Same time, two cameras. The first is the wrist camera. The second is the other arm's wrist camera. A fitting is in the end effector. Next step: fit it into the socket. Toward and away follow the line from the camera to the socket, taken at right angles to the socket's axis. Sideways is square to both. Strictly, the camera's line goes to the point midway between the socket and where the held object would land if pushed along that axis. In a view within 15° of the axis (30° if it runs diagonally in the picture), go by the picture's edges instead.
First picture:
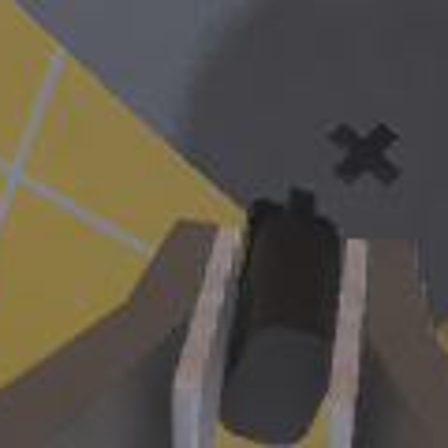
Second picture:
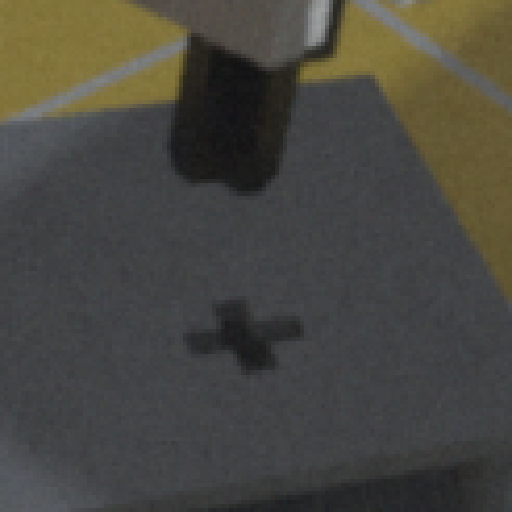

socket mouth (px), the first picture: [365, 155]
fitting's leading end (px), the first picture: [290, 215]
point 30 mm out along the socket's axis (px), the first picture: [297, 266]
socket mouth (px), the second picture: [244, 335]
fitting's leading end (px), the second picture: [220, 173]
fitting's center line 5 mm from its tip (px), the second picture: [232, 115]
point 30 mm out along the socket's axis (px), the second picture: [252, 23]
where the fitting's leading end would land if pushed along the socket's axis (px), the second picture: [216, 360]
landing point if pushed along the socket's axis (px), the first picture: [332, 151]
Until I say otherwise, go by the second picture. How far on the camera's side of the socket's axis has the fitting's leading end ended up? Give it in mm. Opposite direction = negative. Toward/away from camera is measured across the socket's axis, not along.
+3
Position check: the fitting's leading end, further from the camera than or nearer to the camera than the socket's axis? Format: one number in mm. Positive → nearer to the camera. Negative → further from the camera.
+3
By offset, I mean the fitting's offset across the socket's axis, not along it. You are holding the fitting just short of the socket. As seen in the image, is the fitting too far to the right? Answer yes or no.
No
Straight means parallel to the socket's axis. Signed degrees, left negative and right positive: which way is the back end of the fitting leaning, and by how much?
+9°
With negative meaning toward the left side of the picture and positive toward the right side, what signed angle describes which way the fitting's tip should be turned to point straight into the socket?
+9°
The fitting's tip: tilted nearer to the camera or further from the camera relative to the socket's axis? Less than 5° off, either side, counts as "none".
nearer
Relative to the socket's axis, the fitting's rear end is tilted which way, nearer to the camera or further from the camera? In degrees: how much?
11° further
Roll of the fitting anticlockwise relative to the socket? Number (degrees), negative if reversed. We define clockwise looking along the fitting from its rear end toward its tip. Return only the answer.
+20
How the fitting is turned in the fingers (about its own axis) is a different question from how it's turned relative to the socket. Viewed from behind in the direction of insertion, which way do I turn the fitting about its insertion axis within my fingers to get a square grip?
Anticlockwise
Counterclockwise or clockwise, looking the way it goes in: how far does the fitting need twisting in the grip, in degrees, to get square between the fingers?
counterclockwise, 15 degrees
